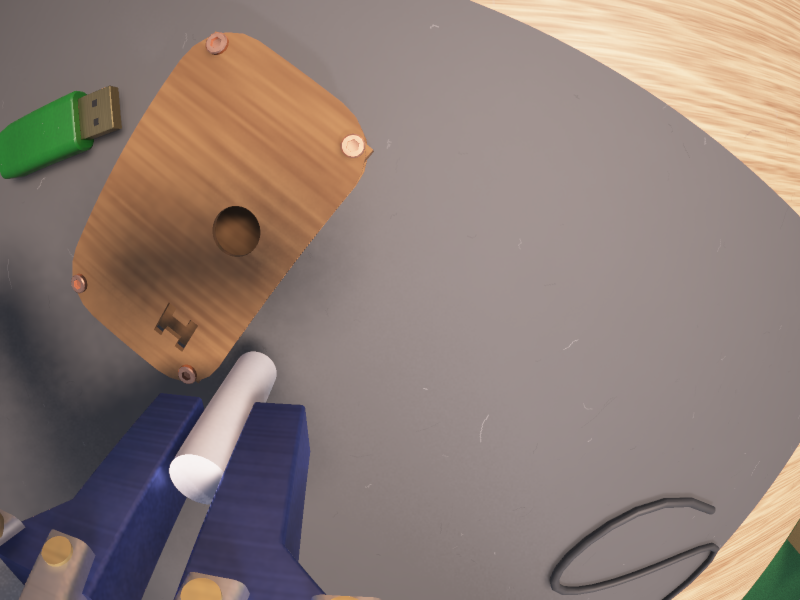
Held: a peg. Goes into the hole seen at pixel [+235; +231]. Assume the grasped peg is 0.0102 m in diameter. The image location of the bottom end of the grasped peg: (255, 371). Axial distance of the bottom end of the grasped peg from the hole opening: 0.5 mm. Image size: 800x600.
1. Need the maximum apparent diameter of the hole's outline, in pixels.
51
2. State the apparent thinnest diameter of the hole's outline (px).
47
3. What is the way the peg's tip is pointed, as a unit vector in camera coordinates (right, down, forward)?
[-0.08, -0.27, 0.96]
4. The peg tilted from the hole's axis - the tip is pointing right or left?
Left
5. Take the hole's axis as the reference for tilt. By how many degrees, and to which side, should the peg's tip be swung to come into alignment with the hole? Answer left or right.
1.7 degrees, right
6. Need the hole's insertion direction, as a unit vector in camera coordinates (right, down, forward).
[-0.05, -0.32, 0.94]
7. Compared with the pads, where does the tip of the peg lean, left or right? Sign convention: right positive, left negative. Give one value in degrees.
-3.1
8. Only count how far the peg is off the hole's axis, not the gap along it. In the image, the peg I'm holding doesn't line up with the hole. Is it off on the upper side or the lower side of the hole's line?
lower
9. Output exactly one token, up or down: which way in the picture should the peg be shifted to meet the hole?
up
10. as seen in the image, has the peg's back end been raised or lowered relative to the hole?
it's been raised.
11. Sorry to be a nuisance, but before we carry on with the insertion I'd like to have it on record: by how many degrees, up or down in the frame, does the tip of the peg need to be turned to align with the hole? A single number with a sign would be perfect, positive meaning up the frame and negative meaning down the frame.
+3.2°
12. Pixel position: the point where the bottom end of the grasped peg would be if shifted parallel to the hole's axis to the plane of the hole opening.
(256, 370)
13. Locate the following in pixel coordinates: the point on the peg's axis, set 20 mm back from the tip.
(232, 414)
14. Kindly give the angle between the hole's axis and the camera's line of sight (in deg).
21.5
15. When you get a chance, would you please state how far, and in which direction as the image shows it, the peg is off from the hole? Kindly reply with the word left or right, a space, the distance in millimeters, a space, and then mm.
right 0.8 mm
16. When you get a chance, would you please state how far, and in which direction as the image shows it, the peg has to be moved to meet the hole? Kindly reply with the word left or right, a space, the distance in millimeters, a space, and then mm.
left 0.8 mm
